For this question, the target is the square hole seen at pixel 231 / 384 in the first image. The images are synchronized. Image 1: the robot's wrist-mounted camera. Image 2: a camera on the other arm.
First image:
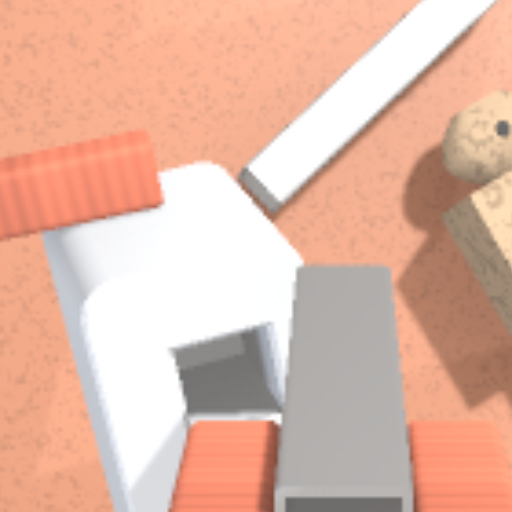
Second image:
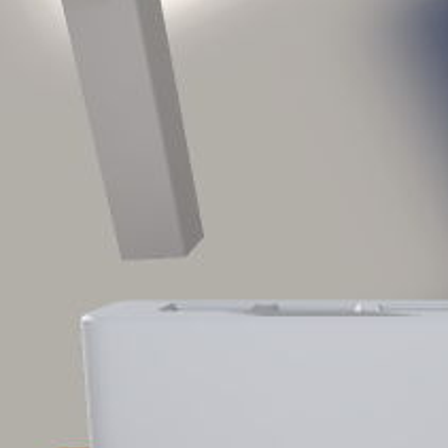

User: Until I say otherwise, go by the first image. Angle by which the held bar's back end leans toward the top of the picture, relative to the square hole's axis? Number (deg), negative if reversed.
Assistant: 3
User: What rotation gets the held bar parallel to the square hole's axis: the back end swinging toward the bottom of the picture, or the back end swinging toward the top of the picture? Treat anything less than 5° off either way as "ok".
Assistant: ok
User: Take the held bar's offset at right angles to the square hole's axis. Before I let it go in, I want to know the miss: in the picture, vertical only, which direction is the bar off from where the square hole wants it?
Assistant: Up
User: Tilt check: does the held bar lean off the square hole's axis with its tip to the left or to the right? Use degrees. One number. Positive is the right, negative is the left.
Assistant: 16
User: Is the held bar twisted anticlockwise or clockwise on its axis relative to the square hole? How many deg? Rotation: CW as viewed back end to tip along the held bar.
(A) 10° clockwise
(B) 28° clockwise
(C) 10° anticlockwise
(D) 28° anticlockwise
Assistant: A
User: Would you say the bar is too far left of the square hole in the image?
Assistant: No
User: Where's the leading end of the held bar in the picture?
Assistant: (343, 311)
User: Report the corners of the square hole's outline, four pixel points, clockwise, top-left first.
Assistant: (174, 353), (268, 328), (285, 414), (194, 439)
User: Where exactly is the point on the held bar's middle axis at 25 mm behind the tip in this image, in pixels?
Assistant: (343, 388)
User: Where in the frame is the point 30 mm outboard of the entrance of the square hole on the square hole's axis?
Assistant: (301, 499)
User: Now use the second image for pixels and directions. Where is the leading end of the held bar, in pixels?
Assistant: (163, 247)
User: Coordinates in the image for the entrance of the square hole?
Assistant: (209, 306)
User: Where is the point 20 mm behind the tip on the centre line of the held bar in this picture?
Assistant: (133, 104)
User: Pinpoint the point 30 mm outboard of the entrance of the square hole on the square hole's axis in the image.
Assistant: (200, 70)
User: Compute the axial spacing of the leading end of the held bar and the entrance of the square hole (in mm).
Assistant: 7
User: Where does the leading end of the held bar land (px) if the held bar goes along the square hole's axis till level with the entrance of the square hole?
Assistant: (166, 298)
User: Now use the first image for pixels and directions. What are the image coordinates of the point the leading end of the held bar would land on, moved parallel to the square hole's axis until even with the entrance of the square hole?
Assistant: (324, 289)
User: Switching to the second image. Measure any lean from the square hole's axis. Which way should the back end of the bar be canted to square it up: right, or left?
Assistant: It should be canted right.
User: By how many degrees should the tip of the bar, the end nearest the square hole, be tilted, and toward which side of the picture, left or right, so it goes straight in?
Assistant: 8° to the left
